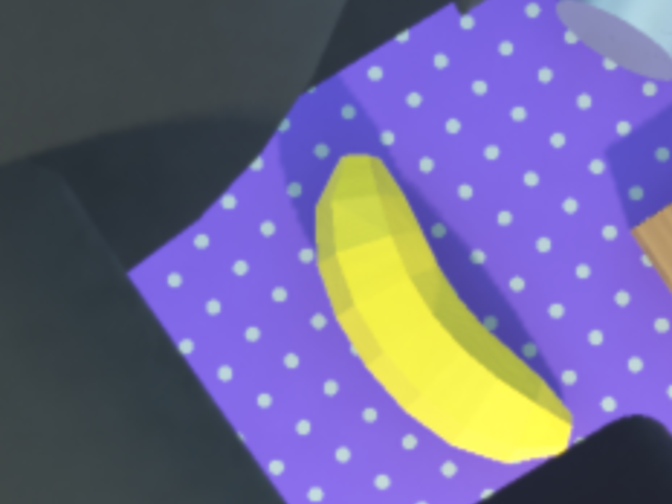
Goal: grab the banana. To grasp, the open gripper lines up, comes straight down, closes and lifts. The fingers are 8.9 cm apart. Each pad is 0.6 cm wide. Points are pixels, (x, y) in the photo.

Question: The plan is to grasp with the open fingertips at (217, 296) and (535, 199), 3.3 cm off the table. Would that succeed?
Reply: No
